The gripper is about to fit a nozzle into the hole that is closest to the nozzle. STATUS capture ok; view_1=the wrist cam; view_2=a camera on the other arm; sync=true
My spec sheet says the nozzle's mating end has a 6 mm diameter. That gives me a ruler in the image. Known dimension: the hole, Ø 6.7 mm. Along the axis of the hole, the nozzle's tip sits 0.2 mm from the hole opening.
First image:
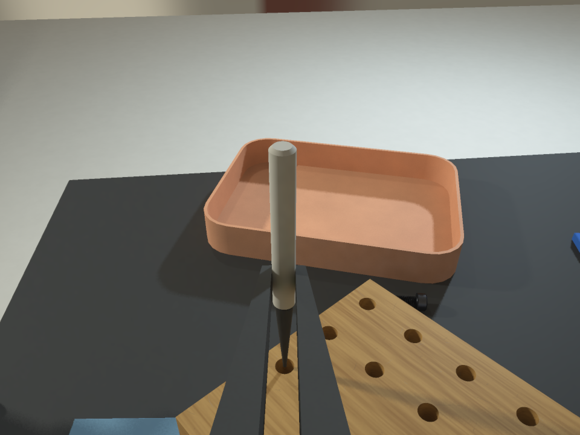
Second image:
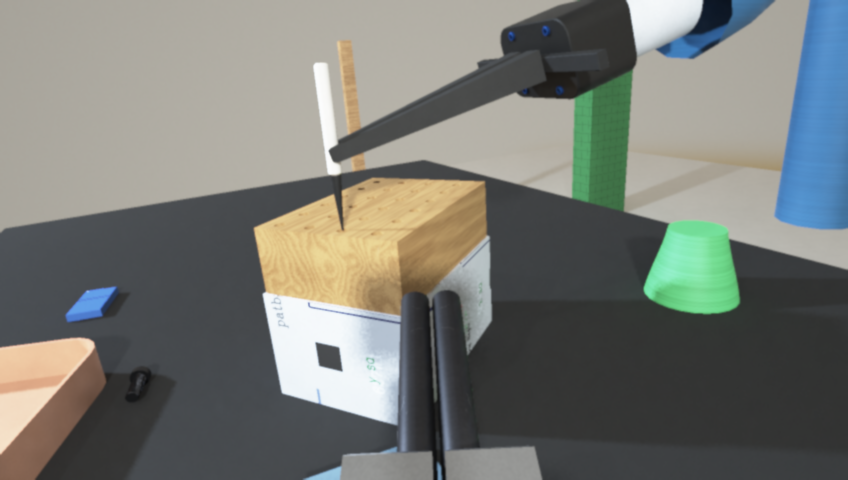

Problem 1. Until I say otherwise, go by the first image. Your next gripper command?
It's lined up and straight, so slide it straight in.
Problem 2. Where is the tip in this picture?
(284, 365)
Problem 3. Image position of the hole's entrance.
(284, 365)
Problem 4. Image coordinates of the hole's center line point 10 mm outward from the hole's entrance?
(284, 347)
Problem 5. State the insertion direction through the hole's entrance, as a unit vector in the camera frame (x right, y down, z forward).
[0.00, 0.81, 0.59]
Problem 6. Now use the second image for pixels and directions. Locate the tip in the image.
(342, 230)
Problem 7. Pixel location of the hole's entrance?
(342, 230)
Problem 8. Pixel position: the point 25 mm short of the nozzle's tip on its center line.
(336, 184)
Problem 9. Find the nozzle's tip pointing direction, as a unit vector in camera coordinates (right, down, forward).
[0.07, 0.94, 0.32]
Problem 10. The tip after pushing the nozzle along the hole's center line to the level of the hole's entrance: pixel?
(342, 230)
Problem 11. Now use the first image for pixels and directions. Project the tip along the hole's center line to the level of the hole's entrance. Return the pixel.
(284, 366)
